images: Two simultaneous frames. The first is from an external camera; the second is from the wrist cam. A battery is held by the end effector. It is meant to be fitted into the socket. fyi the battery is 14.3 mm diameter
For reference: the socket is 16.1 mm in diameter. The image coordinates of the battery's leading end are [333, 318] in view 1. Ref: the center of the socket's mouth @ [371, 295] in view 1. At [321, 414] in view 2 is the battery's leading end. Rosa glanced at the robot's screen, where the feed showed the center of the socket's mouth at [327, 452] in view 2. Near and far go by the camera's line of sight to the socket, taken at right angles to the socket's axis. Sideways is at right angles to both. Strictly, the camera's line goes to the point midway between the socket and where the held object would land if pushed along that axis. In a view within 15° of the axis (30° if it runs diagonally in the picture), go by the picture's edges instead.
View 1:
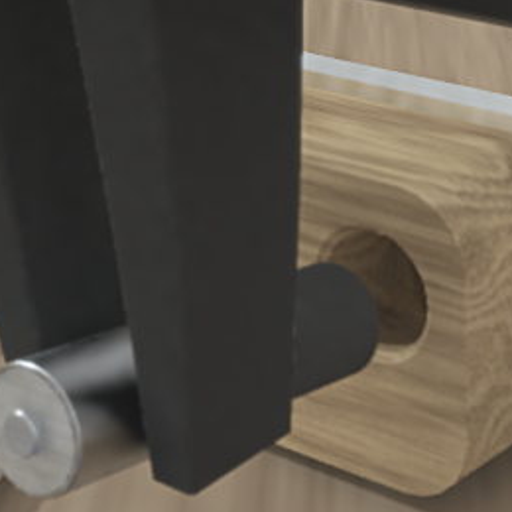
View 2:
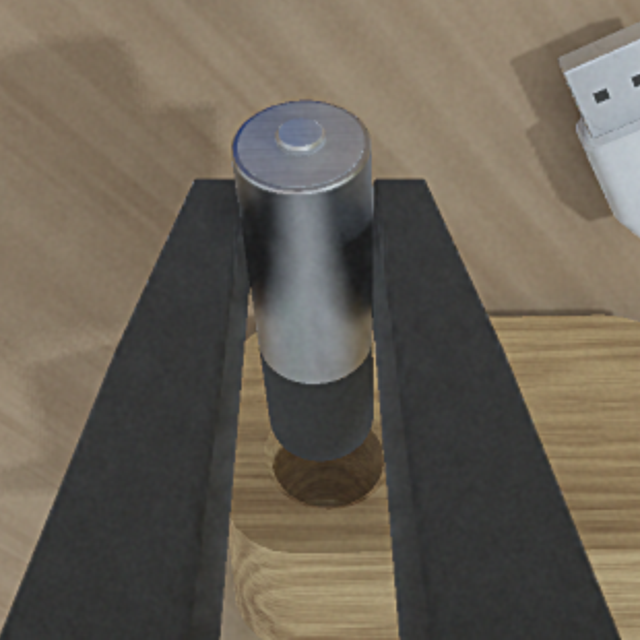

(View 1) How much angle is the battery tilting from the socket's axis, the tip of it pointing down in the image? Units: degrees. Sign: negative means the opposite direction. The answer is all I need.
5

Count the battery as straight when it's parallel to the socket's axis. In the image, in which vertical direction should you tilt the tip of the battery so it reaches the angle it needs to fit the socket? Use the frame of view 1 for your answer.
Up

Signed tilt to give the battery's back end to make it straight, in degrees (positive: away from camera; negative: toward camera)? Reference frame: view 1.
+6°

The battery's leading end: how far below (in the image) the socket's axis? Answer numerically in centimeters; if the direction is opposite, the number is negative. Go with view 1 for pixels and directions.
0.0

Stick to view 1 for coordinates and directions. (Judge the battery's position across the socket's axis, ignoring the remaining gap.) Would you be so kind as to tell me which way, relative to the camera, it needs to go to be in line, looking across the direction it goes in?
Away from the camera
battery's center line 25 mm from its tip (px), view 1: [195, 370]
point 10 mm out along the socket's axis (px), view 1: [319, 322]
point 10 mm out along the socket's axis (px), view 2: [327, 405]
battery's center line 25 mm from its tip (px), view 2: [312, 299]
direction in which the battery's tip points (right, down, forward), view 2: [0.05, 0.75, 0.66]
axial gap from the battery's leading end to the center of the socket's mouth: 0.8 cm
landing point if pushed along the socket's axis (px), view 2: [322, 452]
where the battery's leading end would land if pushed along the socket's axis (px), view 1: [376, 296]
